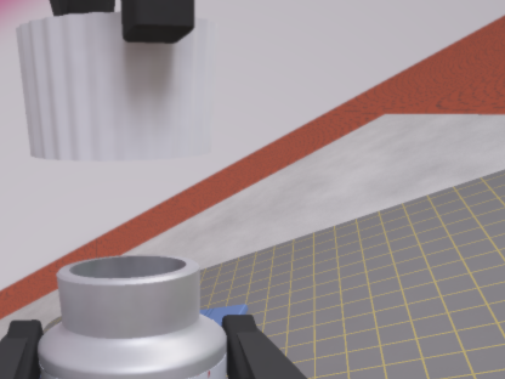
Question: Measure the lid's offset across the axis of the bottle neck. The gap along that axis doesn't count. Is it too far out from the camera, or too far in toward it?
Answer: Too far out from the camera, 3.1 mm.
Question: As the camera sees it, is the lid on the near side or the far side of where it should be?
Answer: the far side
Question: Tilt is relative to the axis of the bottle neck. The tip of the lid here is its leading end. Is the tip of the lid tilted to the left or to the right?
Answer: The tip is tilted to the left.
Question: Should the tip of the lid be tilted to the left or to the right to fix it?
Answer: The tip should be tilted to the right.
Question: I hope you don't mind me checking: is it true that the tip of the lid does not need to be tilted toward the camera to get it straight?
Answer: No
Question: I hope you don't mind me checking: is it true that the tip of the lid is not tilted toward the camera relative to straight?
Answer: Yes
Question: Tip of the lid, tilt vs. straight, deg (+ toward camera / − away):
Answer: -7°
